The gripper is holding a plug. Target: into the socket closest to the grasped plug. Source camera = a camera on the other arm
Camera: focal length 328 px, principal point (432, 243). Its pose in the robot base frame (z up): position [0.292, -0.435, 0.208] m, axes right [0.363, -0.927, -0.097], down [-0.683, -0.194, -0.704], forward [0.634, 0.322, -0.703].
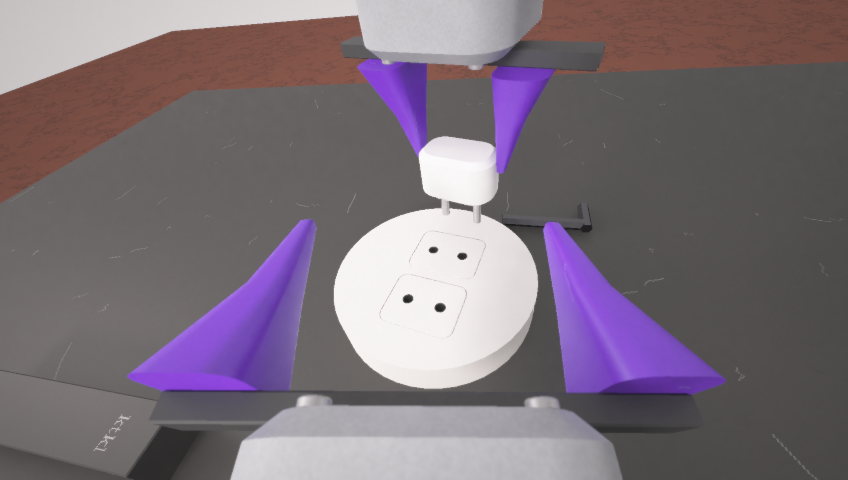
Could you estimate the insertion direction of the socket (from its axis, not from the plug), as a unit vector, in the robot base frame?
[0.00, 0.00, -1.00]
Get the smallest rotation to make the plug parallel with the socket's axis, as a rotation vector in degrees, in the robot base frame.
[0, 0, 0]
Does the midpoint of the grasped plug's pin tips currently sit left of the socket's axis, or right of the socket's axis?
right
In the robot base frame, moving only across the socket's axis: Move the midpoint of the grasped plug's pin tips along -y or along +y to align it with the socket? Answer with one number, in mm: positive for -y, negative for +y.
-8.1
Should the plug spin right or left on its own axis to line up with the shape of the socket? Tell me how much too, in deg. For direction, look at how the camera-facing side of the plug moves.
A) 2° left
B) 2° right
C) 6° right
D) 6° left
C
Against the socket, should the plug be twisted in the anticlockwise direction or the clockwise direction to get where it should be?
anticlockwise
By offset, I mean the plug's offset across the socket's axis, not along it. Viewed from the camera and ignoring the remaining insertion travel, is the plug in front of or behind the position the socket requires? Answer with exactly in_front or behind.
behind
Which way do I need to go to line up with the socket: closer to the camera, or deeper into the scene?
Closer to the camera.
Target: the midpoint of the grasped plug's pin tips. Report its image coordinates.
(461, 217)
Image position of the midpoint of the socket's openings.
(447, 253)
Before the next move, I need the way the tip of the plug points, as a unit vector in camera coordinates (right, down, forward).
[0.10, 0.70, 0.70]
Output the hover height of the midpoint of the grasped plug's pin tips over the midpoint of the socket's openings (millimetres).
26.3 mm
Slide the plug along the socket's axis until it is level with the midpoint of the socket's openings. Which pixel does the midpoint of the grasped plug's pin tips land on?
(462, 249)
